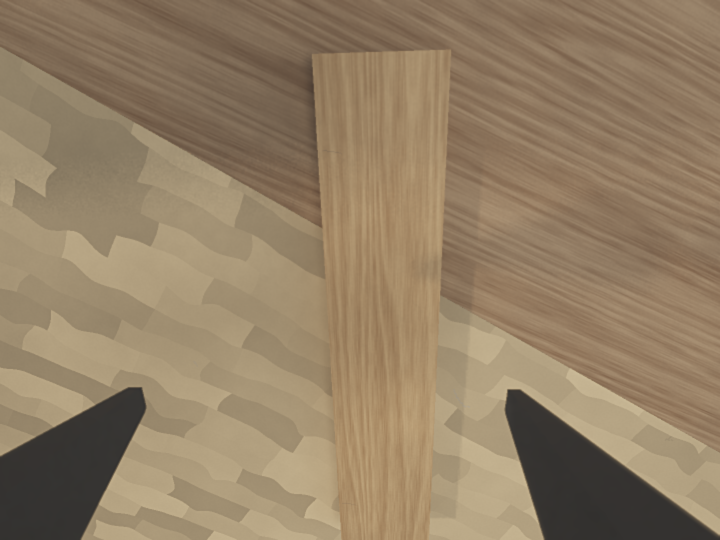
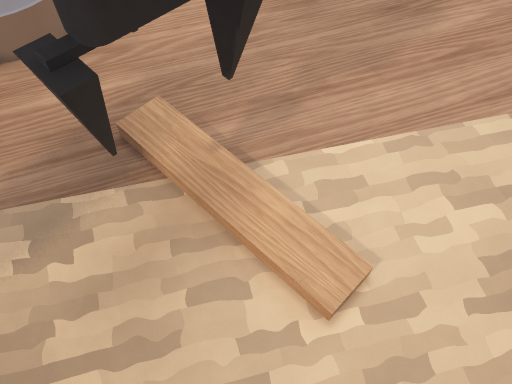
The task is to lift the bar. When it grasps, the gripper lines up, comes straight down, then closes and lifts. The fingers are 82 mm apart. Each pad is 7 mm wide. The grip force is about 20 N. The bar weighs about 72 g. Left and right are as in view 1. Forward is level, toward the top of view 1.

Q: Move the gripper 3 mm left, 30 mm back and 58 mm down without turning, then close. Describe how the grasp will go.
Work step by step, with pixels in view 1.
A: Open fingertips: (223, 364) and (442, 365)
Their height above the table: 20 mm
Way in: clear.
Between the pads: nothing. They close 6 mm short of it.
Answer: The fingers miss it, and close on air.
